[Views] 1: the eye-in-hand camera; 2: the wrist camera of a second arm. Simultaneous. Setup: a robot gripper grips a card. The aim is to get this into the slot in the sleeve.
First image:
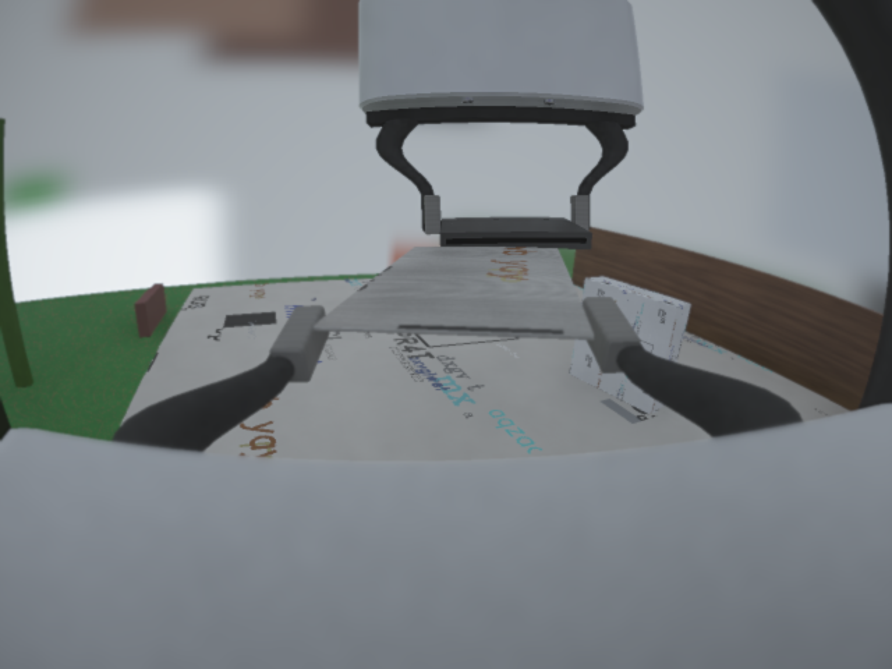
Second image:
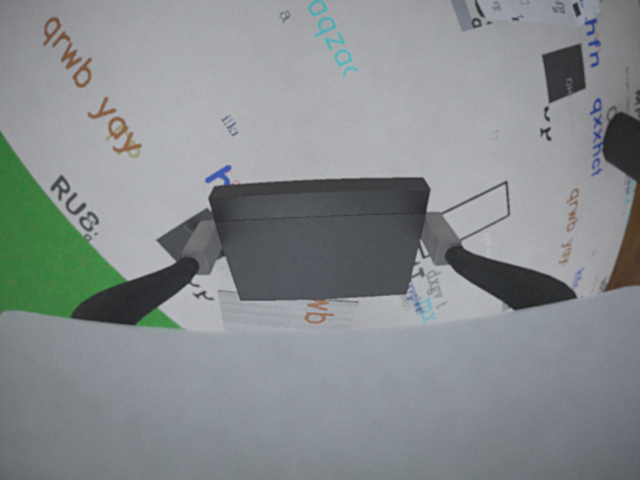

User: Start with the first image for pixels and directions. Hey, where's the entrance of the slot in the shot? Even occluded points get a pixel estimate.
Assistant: (517, 240)
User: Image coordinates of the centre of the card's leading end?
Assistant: (485, 247)
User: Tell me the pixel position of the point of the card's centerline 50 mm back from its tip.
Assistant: (469, 282)
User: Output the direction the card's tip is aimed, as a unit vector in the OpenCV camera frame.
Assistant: [0.17, -0.37, 0.91]
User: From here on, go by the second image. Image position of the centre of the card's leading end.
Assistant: (288, 297)
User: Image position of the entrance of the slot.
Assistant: (323, 291)
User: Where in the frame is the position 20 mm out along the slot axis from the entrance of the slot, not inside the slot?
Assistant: (324, 323)
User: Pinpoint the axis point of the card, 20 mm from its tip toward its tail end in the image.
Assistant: (285, 327)
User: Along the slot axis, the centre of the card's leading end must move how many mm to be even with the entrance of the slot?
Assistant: 4.6 mm
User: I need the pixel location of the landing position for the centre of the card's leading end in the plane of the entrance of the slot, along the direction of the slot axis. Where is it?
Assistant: (287, 289)
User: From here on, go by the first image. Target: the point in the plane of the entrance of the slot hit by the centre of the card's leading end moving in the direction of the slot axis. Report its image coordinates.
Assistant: (484, 245)
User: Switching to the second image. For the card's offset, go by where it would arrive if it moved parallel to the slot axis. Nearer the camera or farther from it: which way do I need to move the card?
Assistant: Nearer the camera.
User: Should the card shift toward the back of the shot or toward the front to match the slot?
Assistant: Toward the front
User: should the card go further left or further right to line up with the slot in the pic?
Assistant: further right
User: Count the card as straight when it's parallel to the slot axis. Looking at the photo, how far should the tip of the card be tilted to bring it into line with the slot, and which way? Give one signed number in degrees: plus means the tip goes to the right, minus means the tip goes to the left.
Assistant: -10°
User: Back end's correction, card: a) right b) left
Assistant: a
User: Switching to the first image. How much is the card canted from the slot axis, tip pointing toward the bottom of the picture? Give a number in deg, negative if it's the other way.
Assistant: 1
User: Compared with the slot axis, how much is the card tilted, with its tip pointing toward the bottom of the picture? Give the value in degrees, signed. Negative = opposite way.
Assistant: 1
